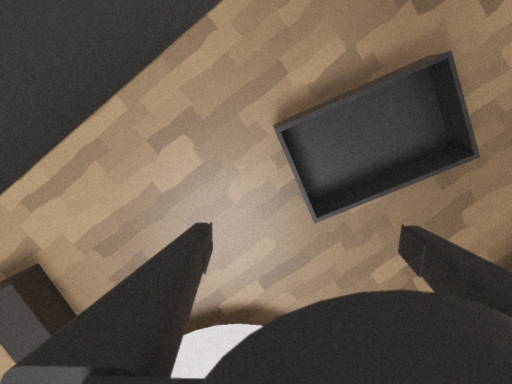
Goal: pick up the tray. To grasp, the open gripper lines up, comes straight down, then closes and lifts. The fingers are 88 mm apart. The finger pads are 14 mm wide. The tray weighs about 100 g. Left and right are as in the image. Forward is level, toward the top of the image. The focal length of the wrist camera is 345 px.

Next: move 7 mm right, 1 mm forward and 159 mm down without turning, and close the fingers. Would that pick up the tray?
Yes
